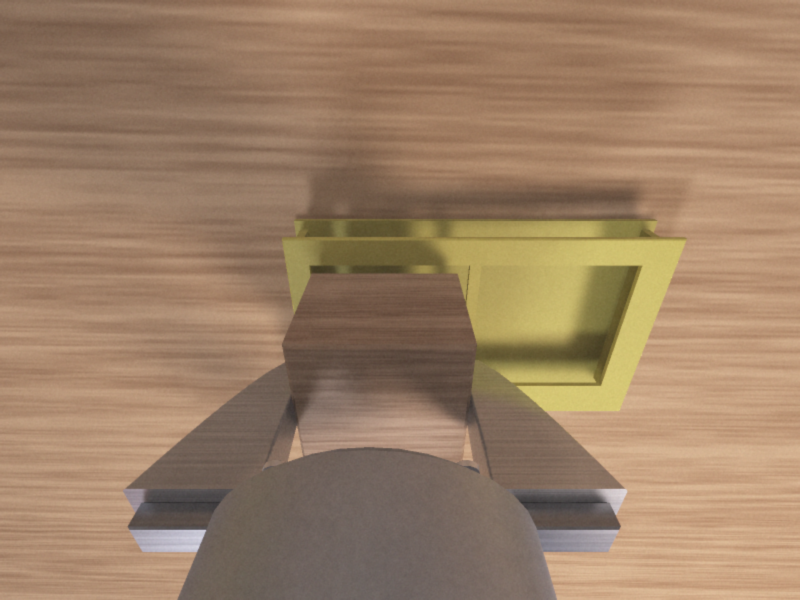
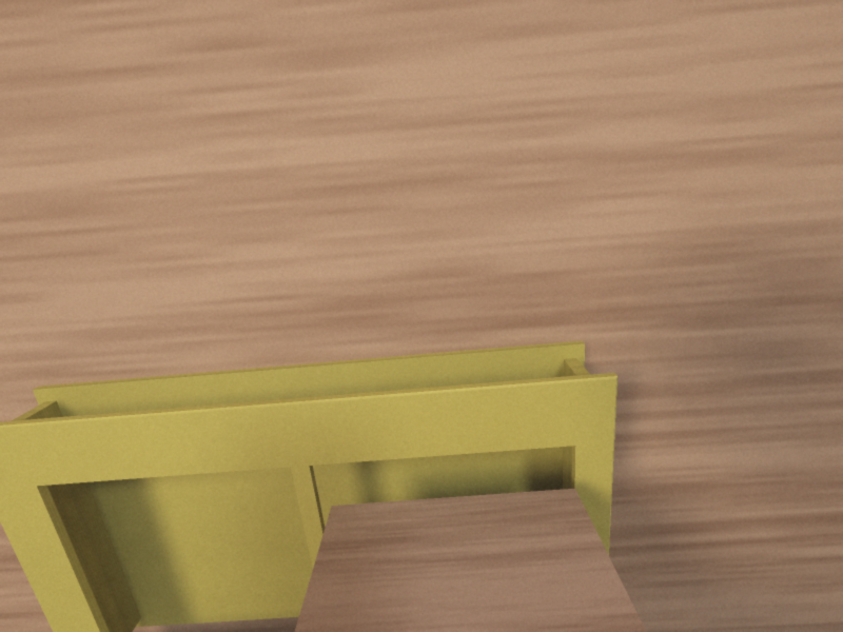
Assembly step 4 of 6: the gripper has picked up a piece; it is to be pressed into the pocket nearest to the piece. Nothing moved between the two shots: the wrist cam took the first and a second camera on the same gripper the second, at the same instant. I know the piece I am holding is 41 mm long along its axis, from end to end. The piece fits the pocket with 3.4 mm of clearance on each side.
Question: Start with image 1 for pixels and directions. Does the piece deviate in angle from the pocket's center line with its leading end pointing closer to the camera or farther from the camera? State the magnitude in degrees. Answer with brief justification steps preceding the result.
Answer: If it were straight, the piece would be seen about 35° from end-on
It's seen about 35° from end-on
Its back end leans 35 - 35 = 0°
Final answer: 0°

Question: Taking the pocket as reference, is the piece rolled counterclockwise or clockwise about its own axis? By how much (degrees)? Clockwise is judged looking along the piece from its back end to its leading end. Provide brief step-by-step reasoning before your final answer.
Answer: Across its leading end, its midline runs from (322, 331) to (449, 331)
Matched to the pocket, that would run from (322, 331) to (449, 331)
So it's rolled about 0°
Final answer: 0°

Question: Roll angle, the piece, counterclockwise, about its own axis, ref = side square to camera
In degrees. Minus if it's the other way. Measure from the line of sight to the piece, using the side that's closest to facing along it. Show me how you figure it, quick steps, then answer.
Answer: Across its leading end, its midline runs from (322, 331) to (449, 331)
Square to the camera, that would run from (321, 328) to (449, 334)
So it's rolled about 3° counterclockwise
Final answer: +3

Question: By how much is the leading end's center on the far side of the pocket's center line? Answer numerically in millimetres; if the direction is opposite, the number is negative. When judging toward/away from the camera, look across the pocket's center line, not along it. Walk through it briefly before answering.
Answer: Image 1: leading end at (386, 331), pocket at (390, 331)
Image 2: leading end at (459, 585), pocket at (450, 560)
Let g be the gap along the axis, d the offset away from image 1's camera, and s the offset to the right in image 1
s ≈ -1.7 mm
In image 1 it looks 0.2 mm out along the axis: 0.58 g + 0.82 d + 0.01 s = 0.2
In image 2 it looks 5.0 mm out along the axis: 0.74 g - 0.68 d - 0.02 s = 5.0
Solving: g = 4.2 mm, d = -2.7 mm
Final answer: -2.7

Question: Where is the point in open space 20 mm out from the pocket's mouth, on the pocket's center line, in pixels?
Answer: (389, 365)

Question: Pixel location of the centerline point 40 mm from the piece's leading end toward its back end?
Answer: (381, 413)

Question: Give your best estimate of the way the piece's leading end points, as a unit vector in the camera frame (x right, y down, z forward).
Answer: [0.00, -0.51, 0.86]

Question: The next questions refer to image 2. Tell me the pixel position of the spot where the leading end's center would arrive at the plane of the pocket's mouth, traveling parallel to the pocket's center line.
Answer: (458, 569)

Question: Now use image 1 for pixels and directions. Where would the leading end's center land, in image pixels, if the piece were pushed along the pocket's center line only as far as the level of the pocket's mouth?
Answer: (386, 325)
